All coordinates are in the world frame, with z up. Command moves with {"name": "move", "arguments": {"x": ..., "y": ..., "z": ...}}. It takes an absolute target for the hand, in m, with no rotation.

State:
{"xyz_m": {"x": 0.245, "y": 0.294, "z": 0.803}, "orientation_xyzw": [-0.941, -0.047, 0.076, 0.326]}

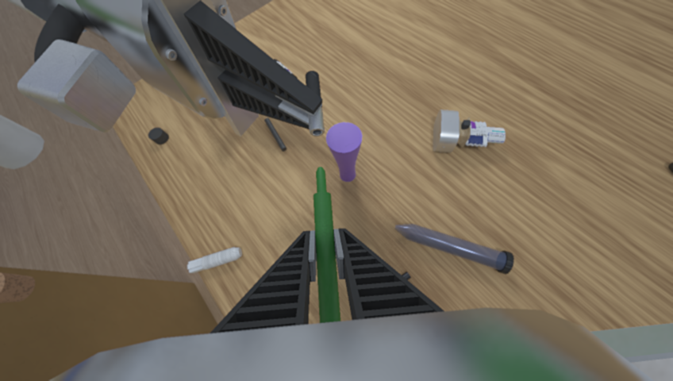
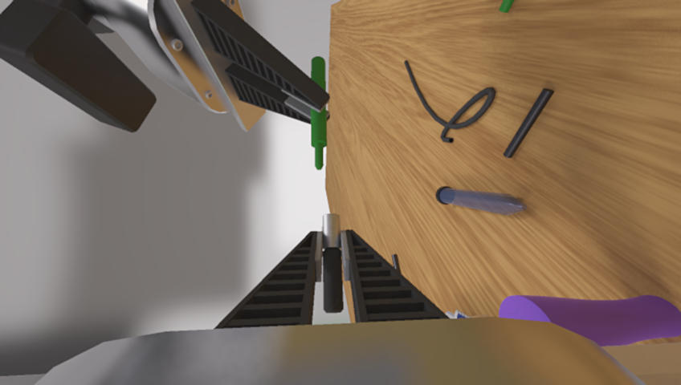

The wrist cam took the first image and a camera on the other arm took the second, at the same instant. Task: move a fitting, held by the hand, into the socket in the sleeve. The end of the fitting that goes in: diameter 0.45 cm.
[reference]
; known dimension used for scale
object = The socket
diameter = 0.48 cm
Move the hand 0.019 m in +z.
{"name": "move", "arguments": {"x": 0.245, "y": 0.294, "z": 0.822}}
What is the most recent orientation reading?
[-0.941, -0.047, 0.076, 0.326]
